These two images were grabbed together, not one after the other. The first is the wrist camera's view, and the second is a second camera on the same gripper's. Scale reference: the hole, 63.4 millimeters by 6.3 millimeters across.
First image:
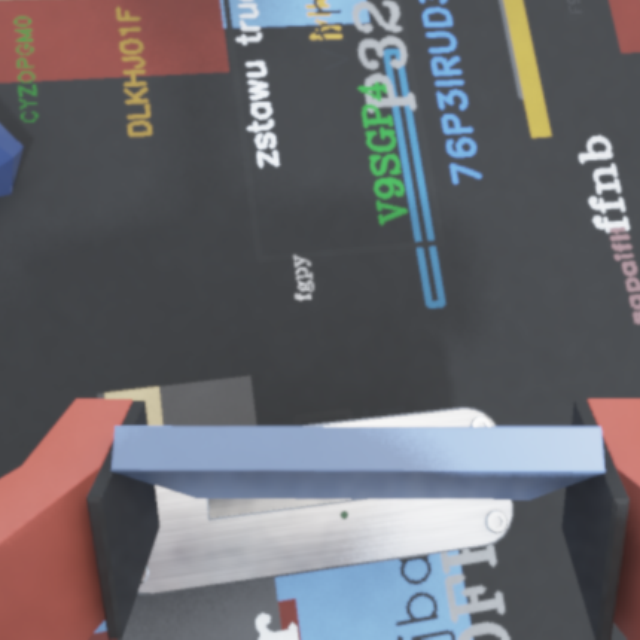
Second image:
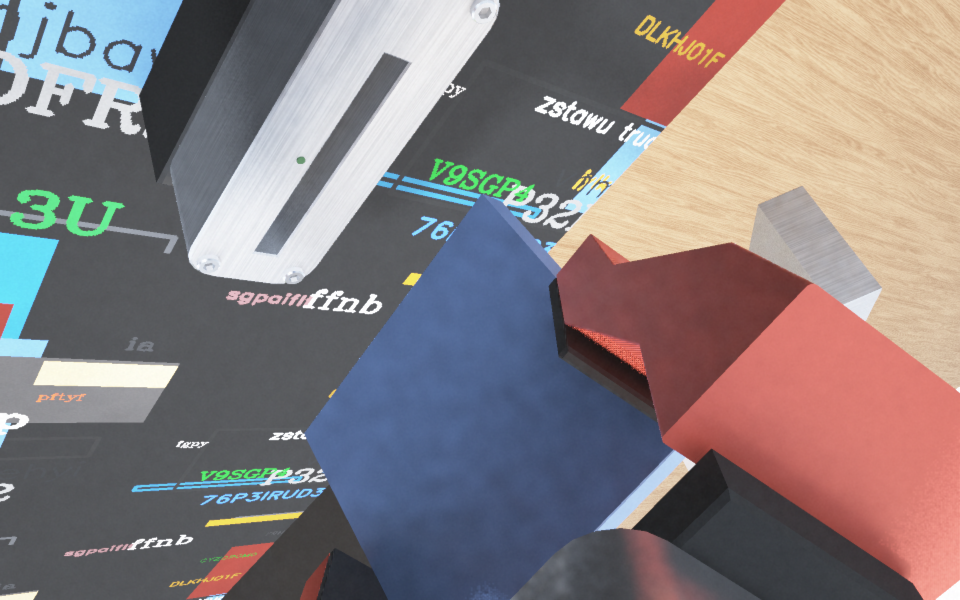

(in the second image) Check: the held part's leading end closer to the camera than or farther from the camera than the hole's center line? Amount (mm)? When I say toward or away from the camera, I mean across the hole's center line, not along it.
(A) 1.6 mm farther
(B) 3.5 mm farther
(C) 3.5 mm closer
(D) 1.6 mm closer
C

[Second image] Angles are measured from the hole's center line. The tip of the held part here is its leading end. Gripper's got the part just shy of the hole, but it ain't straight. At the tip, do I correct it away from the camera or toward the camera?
Toward

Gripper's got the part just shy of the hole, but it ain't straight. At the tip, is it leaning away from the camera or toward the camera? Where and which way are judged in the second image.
Away

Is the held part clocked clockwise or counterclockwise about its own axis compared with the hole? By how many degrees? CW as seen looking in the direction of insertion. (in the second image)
Clockwise, 8 degrees

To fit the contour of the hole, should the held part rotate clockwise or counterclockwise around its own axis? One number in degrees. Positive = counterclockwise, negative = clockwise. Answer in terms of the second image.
8

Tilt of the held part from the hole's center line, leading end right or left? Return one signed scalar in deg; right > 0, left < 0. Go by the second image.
-11

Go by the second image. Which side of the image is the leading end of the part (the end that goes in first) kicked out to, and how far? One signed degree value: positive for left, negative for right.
11°
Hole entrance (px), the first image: [340, 487]
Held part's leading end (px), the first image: [362, 483]
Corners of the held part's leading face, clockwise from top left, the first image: [197, 467], [528, 468], [529, 499], [196, 498]
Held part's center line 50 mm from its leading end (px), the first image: [357, 455]
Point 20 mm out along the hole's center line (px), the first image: [356, 484]
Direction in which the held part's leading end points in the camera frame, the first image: [0.03, 0.29, 0.96]
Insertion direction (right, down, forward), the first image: [-0.18, 0.25, 0.95]
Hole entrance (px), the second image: [325, 165]
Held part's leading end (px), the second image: [397, 323]
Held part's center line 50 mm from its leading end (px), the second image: [536, 532]
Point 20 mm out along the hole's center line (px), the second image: [348, 230]
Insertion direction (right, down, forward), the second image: [-0.35, -0.78, 0.51]
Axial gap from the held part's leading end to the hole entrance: 48.4 mm
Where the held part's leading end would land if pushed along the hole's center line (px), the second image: [333, 151]
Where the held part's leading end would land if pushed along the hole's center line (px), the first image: [322, 491]
